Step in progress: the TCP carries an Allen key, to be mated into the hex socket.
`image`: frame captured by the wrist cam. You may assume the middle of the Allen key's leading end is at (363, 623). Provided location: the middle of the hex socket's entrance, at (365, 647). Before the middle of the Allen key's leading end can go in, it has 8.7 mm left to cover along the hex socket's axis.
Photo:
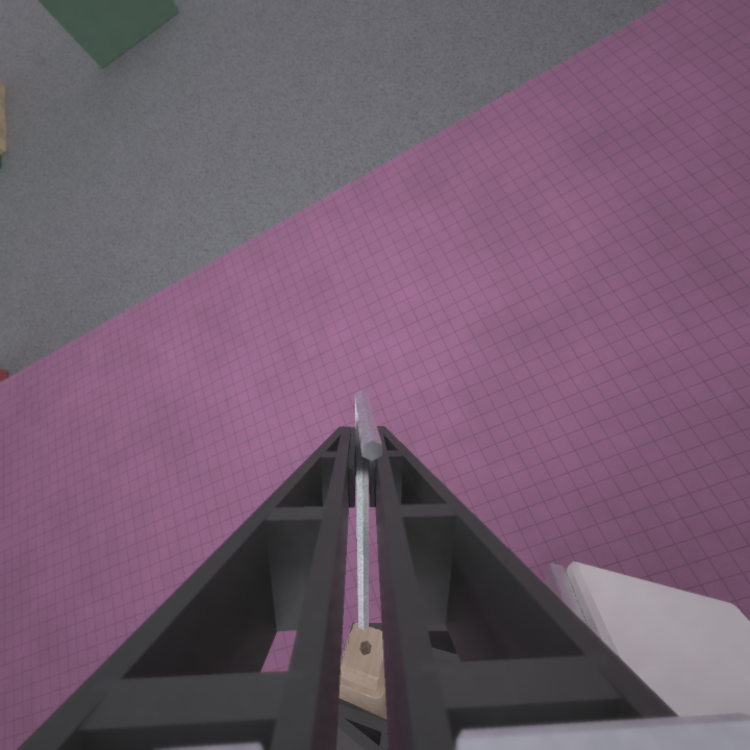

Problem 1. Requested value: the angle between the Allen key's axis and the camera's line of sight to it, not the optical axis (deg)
34
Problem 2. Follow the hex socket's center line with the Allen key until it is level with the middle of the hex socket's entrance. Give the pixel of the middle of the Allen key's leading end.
(363, 644)
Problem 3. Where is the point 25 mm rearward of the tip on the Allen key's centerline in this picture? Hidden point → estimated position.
(362, 556)
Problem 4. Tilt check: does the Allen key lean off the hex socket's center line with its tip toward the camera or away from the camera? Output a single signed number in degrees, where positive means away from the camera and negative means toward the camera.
-1
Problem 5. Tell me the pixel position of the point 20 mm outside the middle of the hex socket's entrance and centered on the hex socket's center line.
(365, 598)
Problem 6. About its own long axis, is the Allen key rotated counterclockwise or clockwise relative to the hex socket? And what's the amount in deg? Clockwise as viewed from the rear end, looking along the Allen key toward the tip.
22° counterclockwise
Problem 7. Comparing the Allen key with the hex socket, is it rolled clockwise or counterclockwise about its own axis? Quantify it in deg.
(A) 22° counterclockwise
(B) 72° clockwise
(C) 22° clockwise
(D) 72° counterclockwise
A
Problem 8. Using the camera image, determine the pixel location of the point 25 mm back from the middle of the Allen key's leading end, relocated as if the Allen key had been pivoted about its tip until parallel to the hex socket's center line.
(363, 557)
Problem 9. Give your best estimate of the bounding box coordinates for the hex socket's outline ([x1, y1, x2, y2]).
[359, 640, 371, 655]
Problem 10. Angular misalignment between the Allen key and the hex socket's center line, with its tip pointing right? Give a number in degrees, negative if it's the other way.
0
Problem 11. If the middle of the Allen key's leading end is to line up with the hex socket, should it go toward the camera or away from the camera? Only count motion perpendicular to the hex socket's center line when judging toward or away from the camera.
Toward
